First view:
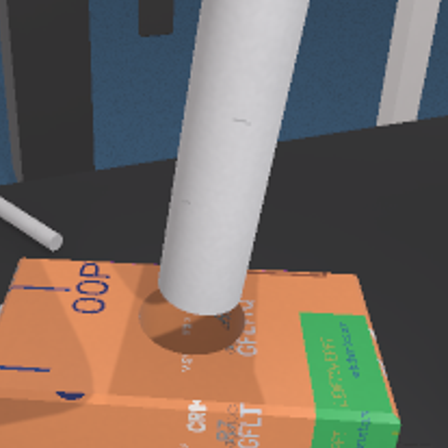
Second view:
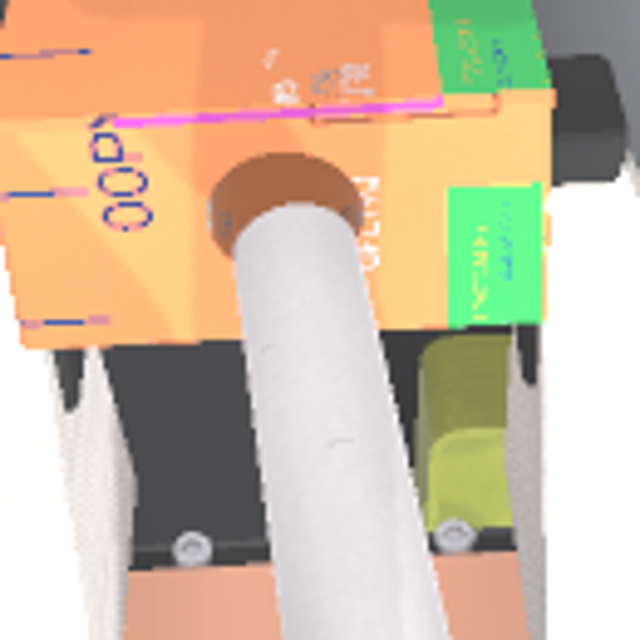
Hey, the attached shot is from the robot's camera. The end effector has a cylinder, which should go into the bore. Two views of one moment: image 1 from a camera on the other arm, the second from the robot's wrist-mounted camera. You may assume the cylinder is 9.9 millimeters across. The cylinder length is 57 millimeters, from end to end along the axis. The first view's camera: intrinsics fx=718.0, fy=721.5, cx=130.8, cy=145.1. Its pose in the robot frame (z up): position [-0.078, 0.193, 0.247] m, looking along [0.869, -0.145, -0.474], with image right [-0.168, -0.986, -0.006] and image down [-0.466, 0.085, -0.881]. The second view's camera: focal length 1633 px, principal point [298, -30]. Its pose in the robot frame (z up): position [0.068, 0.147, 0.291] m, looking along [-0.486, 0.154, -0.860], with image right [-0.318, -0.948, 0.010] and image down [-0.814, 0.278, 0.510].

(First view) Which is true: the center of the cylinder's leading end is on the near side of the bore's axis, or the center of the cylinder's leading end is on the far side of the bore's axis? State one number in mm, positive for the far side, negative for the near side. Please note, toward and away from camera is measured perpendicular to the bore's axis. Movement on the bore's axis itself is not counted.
0.0

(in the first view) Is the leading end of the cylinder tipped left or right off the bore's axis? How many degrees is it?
Left, 6.4°

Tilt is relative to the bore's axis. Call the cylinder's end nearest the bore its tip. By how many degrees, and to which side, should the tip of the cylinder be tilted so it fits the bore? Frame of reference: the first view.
6.4° to the right

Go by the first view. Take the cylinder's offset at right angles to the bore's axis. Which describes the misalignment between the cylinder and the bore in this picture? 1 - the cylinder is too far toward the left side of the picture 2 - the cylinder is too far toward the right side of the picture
2

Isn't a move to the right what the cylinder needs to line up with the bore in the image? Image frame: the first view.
No
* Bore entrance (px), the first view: [191, 316]
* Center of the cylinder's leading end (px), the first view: [199, 286]
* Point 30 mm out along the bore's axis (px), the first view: [201, 89]
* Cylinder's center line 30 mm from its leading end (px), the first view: [245, 49]
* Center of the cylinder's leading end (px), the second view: [295, 253]
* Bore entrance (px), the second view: [285, 215]
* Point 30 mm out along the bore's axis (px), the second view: [286, 506]
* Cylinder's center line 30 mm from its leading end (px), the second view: [351, 562]
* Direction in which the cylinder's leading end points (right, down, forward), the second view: [-0.12, -0.50, 0.86]
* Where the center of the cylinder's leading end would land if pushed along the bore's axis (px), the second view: [294, 215]
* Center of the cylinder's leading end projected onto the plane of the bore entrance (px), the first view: [198, 316]
